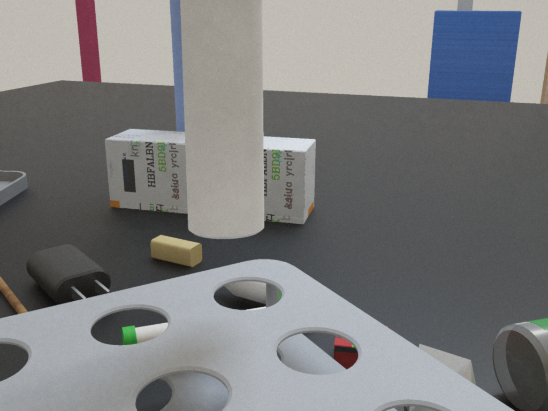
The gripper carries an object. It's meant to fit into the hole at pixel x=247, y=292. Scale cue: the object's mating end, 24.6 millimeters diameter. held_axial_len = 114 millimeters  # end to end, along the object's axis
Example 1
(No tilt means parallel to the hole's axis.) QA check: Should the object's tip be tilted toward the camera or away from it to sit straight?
The tip should be tilted 7° away from the camera.
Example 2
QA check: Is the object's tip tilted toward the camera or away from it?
The tip is tilted 7° toward the camera.
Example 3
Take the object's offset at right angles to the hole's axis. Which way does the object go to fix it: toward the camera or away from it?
Away from the camera, 18.1 mm.
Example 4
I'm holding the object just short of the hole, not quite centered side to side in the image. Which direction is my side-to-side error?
Leftward.
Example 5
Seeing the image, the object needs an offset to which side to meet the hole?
The right
